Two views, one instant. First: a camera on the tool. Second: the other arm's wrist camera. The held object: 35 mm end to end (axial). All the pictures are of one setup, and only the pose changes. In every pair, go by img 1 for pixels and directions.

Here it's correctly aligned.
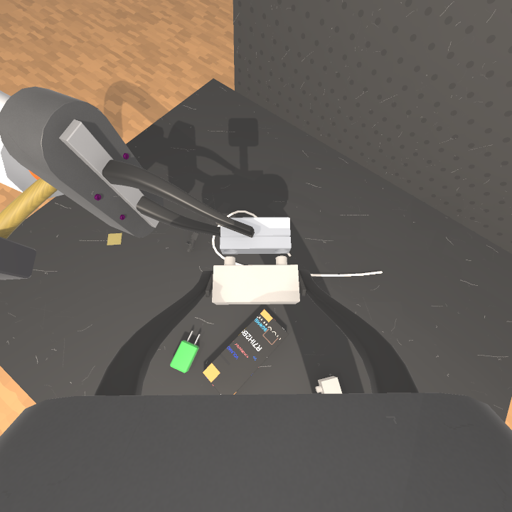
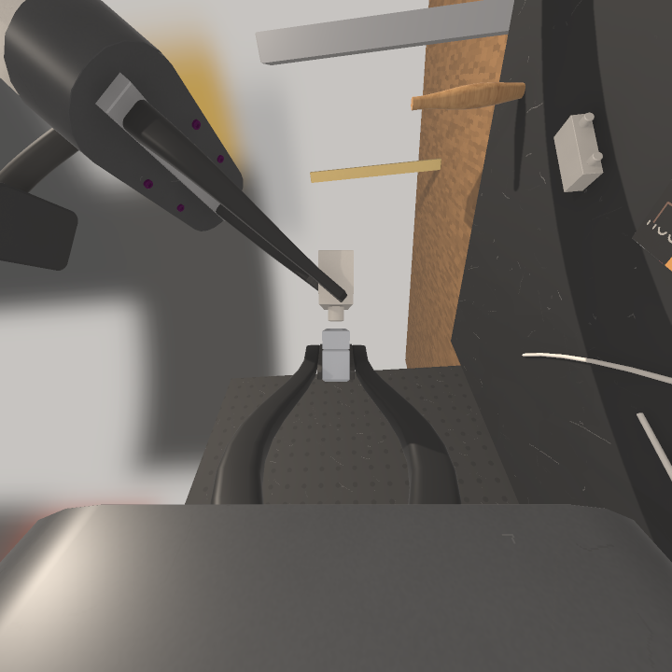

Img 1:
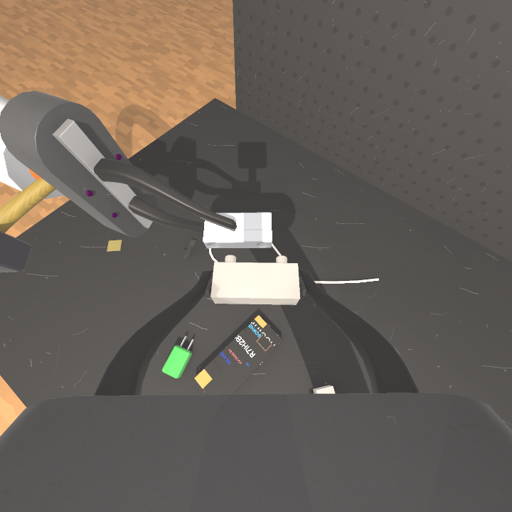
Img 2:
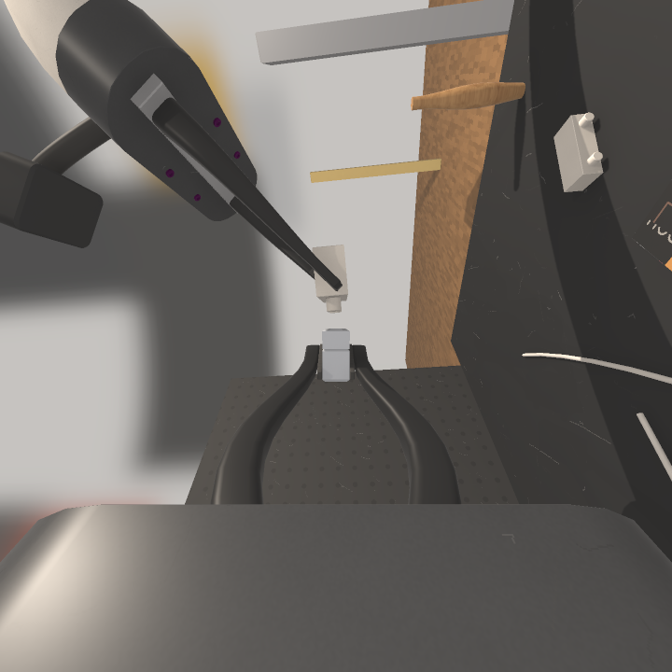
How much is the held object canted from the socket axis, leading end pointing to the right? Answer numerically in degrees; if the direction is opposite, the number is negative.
1
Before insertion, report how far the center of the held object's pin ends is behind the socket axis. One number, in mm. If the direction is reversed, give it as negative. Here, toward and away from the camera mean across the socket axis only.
-2
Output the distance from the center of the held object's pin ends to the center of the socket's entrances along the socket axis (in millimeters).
11

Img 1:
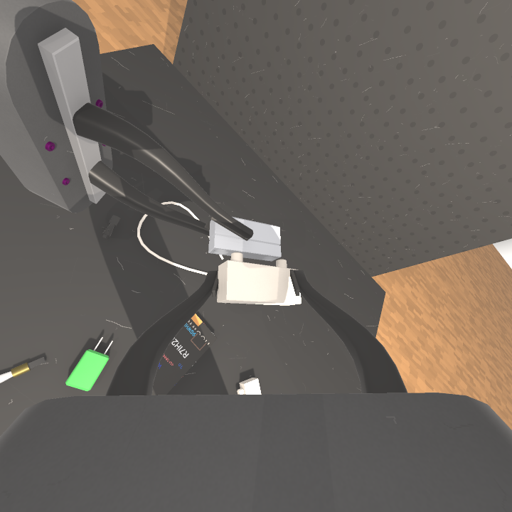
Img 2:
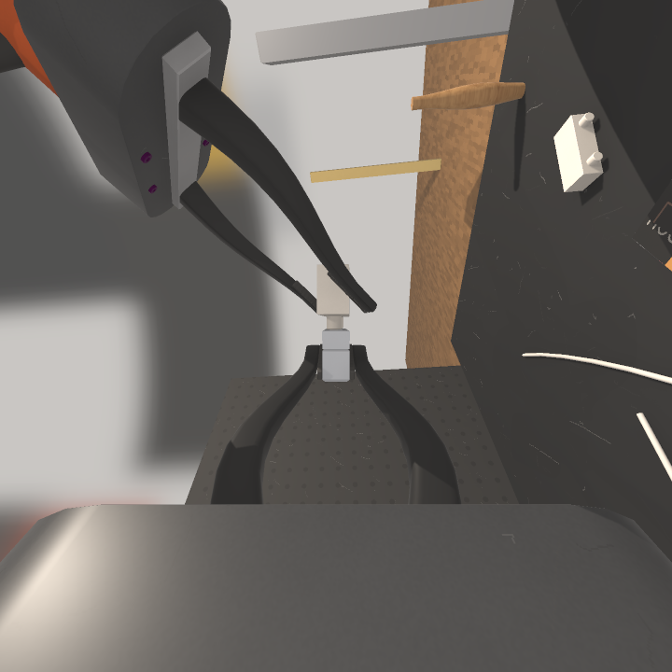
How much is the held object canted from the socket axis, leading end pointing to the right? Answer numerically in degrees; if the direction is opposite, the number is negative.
0
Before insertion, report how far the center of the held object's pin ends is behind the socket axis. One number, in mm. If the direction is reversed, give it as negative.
5
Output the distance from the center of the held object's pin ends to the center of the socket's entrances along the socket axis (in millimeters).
0

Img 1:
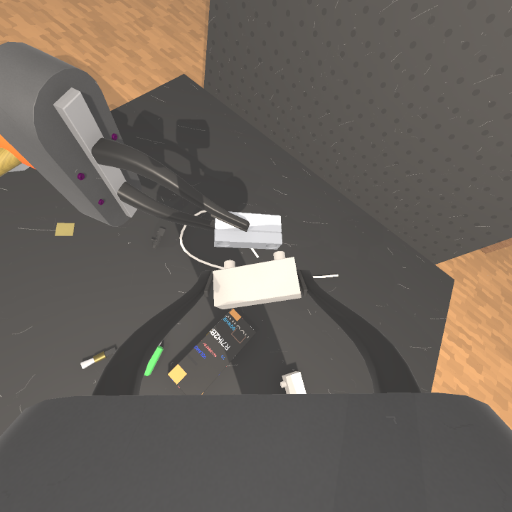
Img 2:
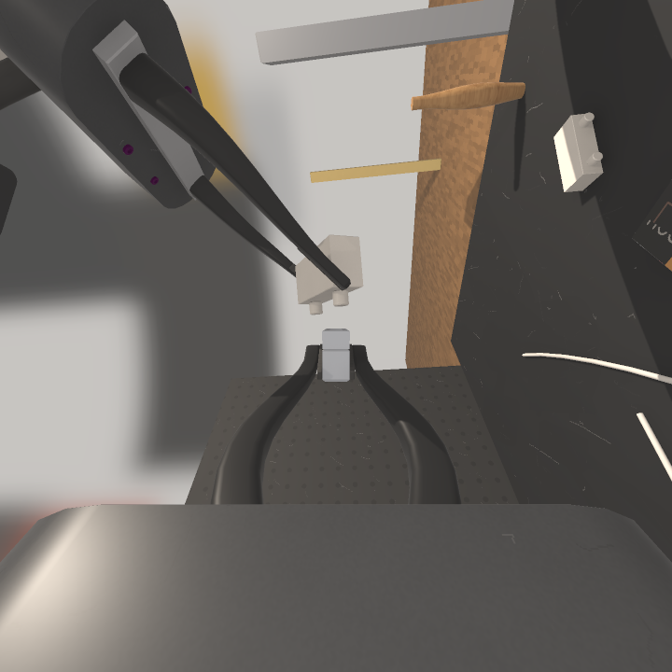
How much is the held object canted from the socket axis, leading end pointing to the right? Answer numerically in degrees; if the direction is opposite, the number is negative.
-4
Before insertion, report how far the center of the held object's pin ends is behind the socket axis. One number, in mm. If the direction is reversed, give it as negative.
-4
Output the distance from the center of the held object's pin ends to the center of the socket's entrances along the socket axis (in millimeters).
12

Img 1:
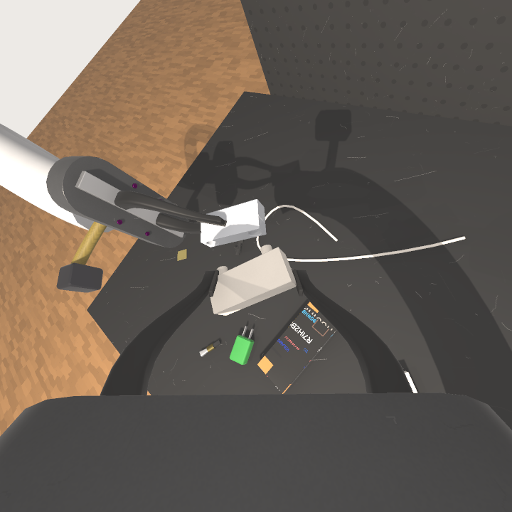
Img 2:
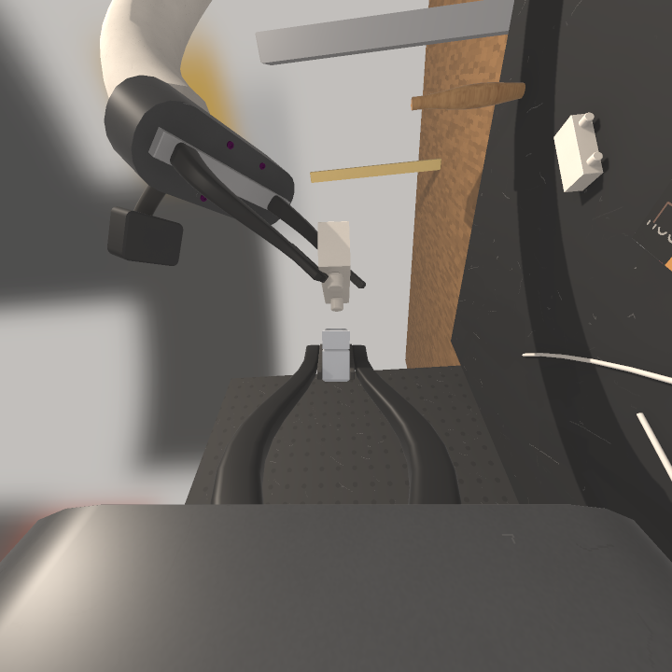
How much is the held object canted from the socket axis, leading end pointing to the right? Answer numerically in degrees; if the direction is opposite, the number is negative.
-13
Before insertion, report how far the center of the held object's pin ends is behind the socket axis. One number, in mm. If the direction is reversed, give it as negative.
-4
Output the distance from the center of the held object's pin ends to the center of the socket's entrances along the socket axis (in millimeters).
18
